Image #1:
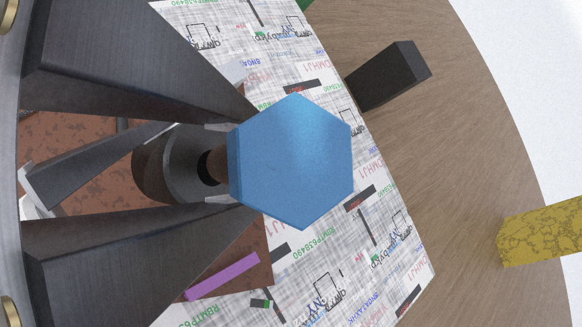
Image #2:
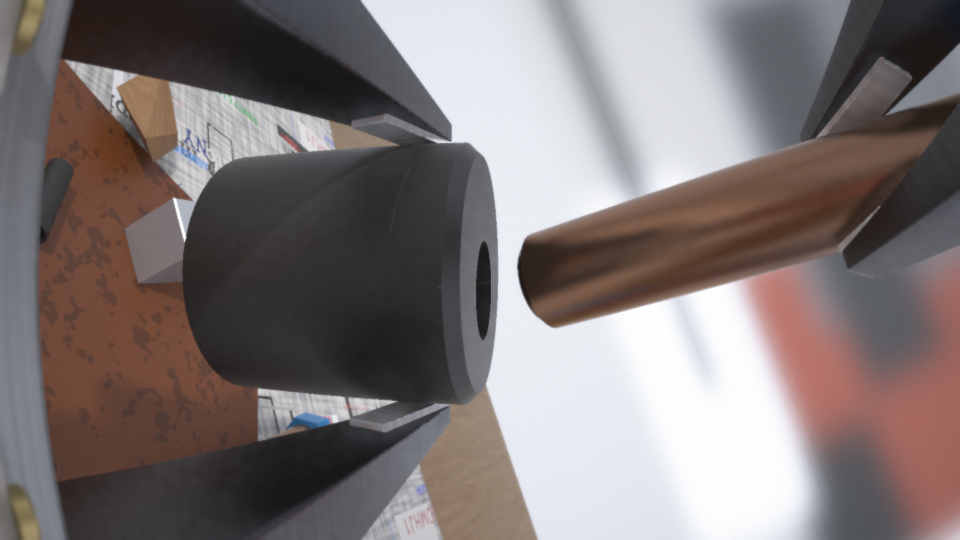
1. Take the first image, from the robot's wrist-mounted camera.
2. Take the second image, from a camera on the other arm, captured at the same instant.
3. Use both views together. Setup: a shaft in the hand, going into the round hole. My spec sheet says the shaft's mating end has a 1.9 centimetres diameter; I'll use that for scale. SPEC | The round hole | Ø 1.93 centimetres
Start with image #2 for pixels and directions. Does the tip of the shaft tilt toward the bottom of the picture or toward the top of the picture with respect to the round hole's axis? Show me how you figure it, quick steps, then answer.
Tip at (537, 282)
50 mm back along its center line: (793, 205)
If it were straight, that would be at (782, 283)
The difference has a component of 69.8 px toward the top of the picture
At about 5.47 px/mm, that's 69.8 / 5.47 = 12.8 mm
Its rear end leans asin(12.8 / 50) = 15° that way, so its tip points toward the bottom of the picture
Answer: Down

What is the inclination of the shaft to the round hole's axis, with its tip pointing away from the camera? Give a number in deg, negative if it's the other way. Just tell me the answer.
+24

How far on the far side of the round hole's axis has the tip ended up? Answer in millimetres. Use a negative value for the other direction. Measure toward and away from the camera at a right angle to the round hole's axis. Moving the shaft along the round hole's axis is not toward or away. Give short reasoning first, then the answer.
Image #2: tip at (537, 282), round hole at (484, 290)
Image #1: tip at (224, 163), round hole at (212, 168)
Let g be the gap along the axis, d the offset away from image #2's camera, and s the offset downward in image #2
s ≈ -1.6 mm
In image #2 it looks 10.3 mm out along the axis: 0.99 g + 0.15 d = 10.3
In image #1 it looks 6.1 mm out along the axis: 0.55 g + 0.69 d + 0.47 s = 6.1
Solving: g = 10.1 mm, d = 1.9 mm
Answer: +1.9

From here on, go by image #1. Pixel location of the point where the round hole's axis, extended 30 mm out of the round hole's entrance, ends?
(248, 168)

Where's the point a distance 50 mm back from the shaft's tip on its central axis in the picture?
(243, 163)

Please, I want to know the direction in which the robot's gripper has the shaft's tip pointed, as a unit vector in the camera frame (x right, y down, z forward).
[-0.33, 0.00, 0.94]

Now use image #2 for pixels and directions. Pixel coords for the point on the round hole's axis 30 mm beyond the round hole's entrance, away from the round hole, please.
(640, 291)

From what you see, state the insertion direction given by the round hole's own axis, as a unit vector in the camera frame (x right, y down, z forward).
[-0.99, -0.01, 0.16]

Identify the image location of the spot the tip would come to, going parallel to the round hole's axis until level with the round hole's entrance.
(485, 282)

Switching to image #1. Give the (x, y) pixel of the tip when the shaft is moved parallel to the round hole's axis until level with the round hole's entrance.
(213, 163)

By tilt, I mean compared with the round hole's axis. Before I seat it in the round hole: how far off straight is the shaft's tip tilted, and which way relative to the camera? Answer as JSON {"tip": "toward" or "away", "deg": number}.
{"tip": "away", "deg": 28}

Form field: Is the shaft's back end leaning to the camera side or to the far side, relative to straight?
The back end leans 28° to the camera side.
